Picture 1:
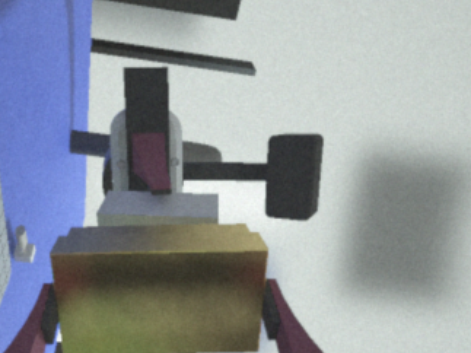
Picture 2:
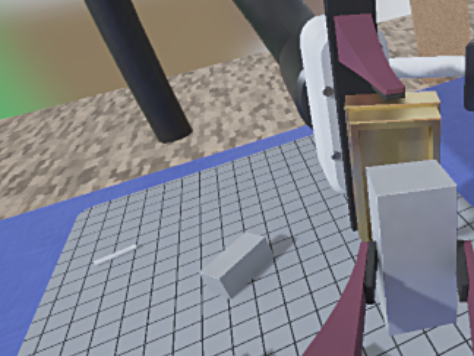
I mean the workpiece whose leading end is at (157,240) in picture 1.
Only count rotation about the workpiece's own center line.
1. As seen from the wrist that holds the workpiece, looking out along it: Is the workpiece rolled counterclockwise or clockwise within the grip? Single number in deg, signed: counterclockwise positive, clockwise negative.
2

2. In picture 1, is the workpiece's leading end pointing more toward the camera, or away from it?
toward
